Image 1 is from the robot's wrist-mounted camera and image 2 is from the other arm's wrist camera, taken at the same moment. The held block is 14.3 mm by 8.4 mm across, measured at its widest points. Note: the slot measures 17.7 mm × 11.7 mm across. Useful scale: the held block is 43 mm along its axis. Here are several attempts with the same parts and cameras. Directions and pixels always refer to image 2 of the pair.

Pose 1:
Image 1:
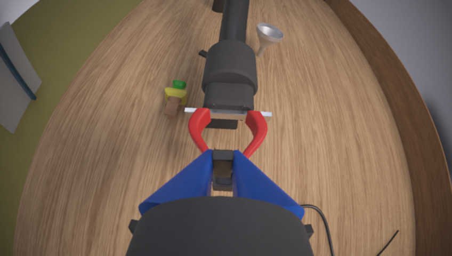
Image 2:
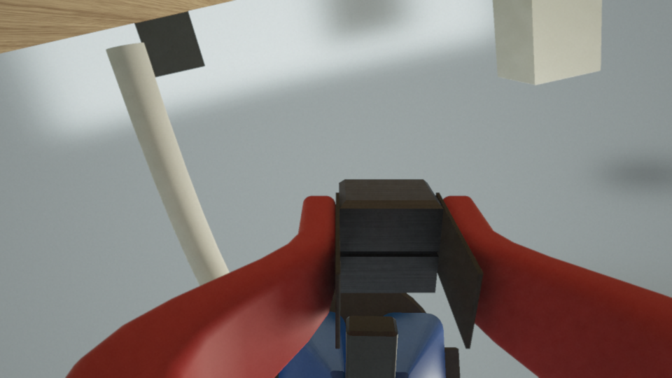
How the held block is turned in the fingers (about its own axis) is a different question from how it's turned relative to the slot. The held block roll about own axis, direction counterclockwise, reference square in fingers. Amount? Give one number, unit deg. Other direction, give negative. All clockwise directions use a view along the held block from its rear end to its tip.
0.0
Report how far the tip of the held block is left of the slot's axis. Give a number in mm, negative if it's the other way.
2.7
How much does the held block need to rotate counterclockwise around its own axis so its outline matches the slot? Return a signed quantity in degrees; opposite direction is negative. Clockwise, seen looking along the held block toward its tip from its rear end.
-1.6
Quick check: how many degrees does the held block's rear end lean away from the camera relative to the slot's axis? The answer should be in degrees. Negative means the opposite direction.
0.0
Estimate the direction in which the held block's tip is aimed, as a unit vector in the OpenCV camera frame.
[0.00, -0.94, -0.35]

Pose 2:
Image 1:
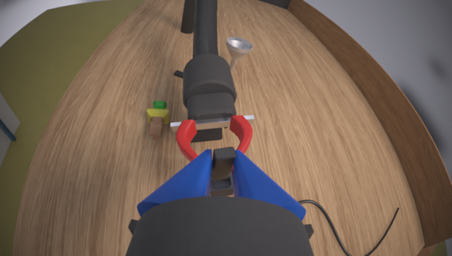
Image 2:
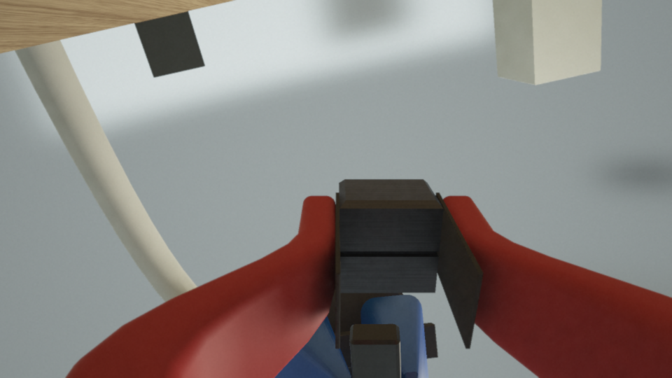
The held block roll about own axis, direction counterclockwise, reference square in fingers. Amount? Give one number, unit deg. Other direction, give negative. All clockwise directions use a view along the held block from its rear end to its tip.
14.0
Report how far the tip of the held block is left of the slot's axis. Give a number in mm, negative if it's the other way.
1.8
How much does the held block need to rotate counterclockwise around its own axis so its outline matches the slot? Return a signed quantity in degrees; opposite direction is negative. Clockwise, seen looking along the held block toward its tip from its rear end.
-5.0
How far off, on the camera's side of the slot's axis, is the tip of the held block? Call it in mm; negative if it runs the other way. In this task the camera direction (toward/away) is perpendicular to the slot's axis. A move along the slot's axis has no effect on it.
-1.4
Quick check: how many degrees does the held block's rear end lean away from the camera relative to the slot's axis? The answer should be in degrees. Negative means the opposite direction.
2.7
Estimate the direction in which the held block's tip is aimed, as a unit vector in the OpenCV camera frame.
[-0.08, -0.92, -0.38]

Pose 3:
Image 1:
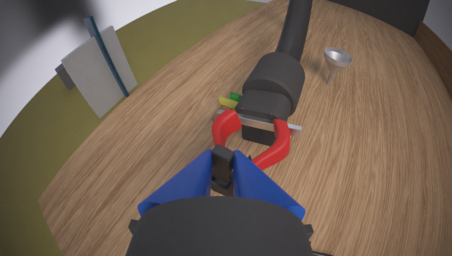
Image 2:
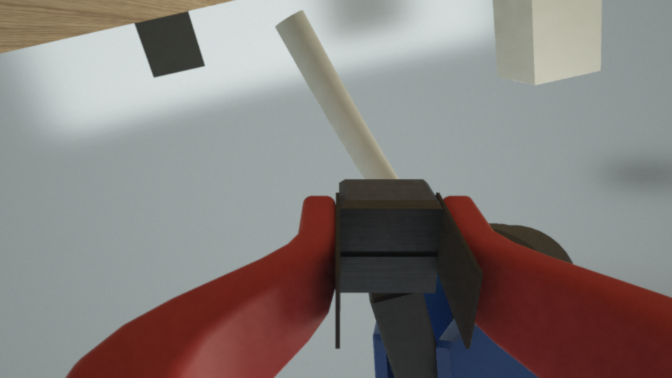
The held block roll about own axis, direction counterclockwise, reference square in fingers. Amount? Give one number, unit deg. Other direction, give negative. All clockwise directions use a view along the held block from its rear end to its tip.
-27.9
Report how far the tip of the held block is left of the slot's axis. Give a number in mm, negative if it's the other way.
-2.8
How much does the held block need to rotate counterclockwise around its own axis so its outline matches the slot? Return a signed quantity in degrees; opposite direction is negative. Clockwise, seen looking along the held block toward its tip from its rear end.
0.3
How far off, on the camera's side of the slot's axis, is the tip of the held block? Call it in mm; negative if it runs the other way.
-1.1
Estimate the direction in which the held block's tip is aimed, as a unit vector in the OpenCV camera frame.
[-0.29, -0.90, -0.31]

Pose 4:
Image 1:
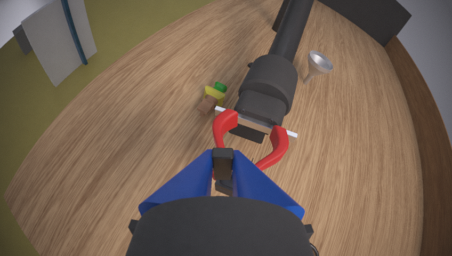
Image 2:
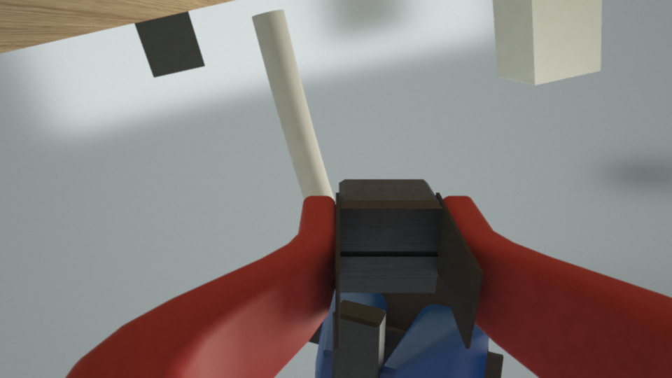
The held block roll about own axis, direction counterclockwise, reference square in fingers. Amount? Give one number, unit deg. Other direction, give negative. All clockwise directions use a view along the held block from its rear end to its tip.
0.0
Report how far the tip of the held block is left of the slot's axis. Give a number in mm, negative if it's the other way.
6.3
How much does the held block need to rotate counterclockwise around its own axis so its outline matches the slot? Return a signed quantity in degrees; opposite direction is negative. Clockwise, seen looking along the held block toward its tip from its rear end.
-22.2
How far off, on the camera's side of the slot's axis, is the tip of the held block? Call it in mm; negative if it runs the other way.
-2.8
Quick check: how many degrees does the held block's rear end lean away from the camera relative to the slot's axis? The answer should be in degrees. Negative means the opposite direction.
0.0
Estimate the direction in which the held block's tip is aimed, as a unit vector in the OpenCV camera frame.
[0.00, -0.94, -0.35]

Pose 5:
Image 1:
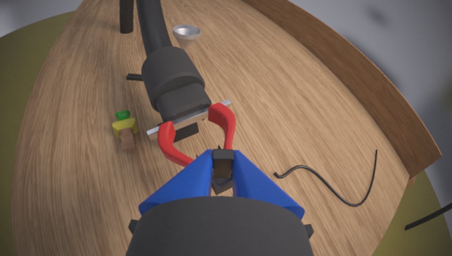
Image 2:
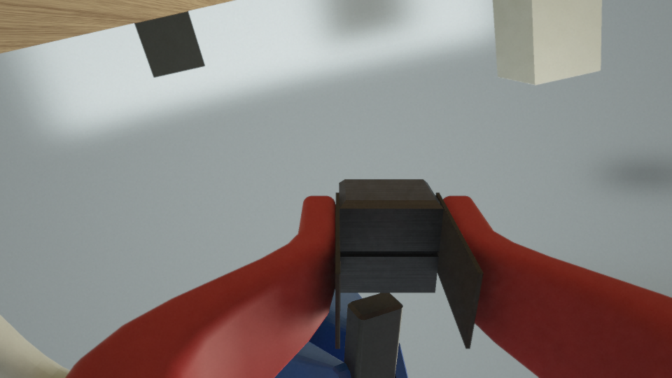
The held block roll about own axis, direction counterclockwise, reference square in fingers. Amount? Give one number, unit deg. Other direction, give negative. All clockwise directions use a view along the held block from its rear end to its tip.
1.4
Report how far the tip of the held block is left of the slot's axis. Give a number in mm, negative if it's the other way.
1.8
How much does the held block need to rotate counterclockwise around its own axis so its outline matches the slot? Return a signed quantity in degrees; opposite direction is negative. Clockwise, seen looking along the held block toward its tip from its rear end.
28.2
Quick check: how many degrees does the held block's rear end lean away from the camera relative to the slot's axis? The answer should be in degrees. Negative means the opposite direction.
-0.4
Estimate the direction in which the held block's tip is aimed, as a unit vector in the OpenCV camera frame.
[0.04, -0.94, -0.34]
